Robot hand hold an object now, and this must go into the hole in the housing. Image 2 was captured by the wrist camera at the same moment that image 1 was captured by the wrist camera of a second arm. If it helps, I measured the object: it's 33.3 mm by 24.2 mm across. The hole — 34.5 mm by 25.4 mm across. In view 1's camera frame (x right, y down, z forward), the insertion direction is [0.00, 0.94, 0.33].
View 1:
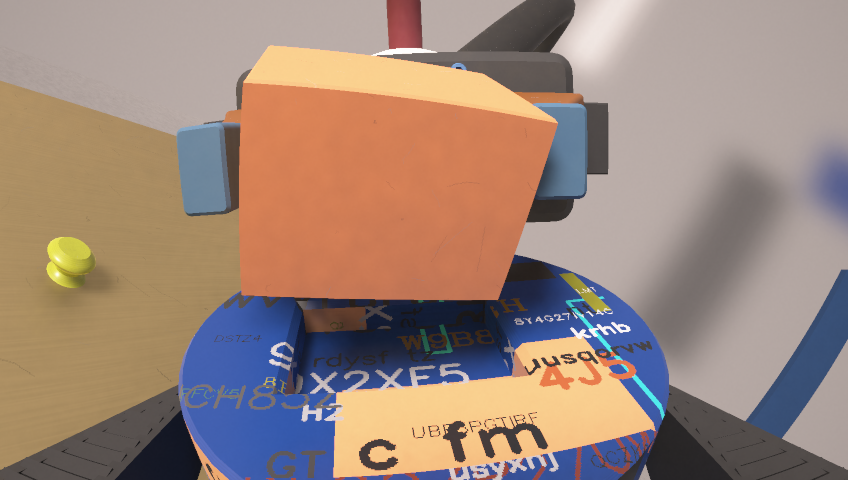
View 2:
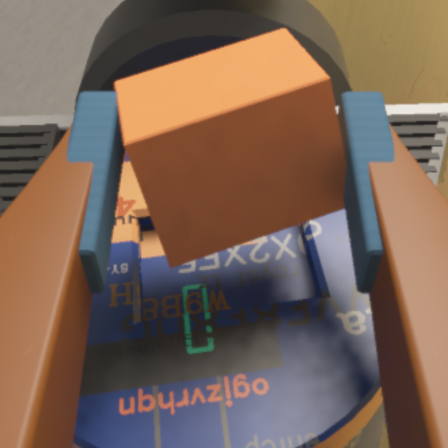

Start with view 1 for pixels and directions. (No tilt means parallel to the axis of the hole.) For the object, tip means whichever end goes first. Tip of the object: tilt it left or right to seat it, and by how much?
Right by 10°
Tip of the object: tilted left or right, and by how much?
Left by 10°
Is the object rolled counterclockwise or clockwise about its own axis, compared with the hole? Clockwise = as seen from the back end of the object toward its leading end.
counterclockwise
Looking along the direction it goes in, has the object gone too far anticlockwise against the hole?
Yes
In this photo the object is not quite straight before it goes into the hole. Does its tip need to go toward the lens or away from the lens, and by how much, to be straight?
Toward the lens, 12°
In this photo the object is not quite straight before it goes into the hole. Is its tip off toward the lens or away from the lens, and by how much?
Away from the lens, 12°
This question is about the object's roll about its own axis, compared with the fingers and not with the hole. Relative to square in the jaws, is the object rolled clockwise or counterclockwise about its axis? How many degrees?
13° counterclockwise
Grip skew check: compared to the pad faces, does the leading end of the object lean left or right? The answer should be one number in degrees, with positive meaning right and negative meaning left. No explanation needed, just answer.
-14
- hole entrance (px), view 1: (400, 334)
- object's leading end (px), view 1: (364, 247)
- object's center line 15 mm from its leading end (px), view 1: (380, 151)
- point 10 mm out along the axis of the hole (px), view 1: (399, 277)
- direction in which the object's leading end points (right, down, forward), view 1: [-0.20, 0.84, 0.50]
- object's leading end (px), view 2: (247, 199)
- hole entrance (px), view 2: (224, 250)
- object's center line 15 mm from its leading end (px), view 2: (227, 132)
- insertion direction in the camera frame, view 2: [0.04, 0.76, 0.65]
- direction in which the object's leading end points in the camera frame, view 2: [0.24, 0.85, 0.47]
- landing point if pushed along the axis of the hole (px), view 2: (248, 249)
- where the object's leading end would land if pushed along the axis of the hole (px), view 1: (370, 335)
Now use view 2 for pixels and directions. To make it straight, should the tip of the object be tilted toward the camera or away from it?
The tip should be tilted 12° away from the camera.
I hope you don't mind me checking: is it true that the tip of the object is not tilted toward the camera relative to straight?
No
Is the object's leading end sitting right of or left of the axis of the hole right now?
right
